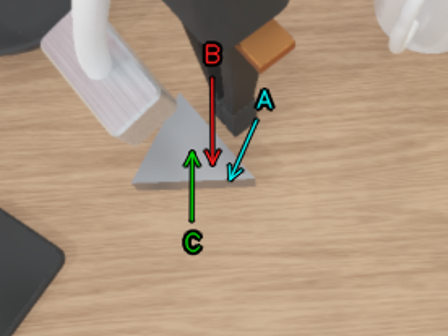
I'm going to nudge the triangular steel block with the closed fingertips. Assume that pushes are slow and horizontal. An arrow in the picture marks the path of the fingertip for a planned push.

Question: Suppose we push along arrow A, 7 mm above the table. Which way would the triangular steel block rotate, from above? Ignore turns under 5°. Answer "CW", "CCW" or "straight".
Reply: CW
